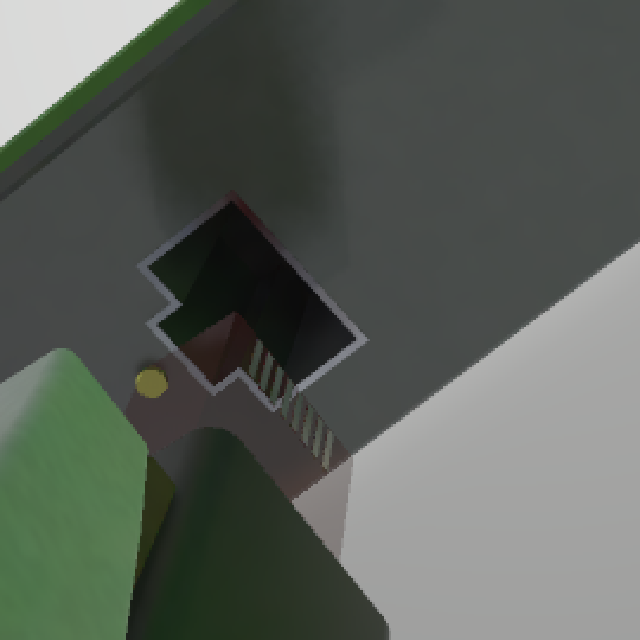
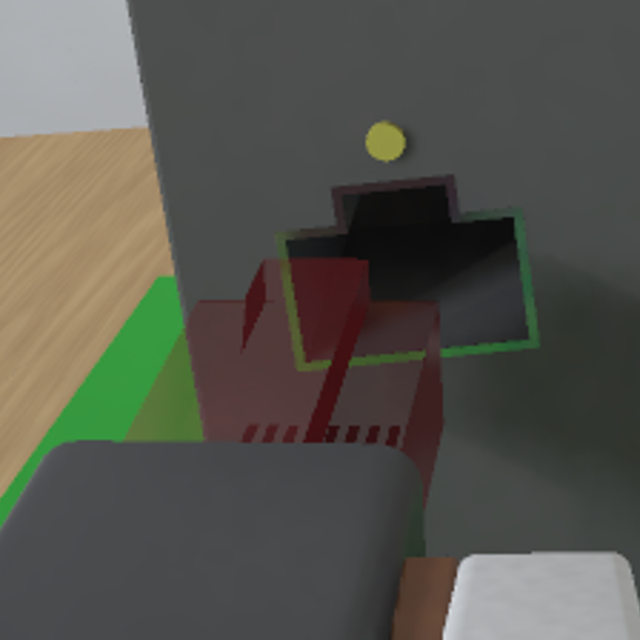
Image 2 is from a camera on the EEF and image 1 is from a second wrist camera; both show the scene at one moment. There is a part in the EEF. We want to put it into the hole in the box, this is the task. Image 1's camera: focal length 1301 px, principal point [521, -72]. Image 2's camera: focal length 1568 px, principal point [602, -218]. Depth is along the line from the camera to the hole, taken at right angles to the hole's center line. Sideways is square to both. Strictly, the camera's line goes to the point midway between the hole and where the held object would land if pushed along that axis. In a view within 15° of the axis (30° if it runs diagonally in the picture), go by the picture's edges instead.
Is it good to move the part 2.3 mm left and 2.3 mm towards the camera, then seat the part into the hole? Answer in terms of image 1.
Not yet. Swing the part's back end 2.8° left, pivoting on its tip. Roll it 5.6° counterclockwise, as seen from its back end. Then make that move, and guide it straight in.
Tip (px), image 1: [250, 412]
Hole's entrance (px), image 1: [253, 302]
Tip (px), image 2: [322, 359]
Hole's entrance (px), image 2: [408, 289]
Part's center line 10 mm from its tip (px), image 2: [272, 496]
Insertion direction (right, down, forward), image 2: [0.00, -0.19, 0.98]
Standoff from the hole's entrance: 7.6 mm
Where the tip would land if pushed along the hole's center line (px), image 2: [347, 280]
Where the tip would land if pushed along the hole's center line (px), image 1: [274, 346]
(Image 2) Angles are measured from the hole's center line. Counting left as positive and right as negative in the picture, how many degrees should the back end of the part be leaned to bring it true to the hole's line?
-1.6°
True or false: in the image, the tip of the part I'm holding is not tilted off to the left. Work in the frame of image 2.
True
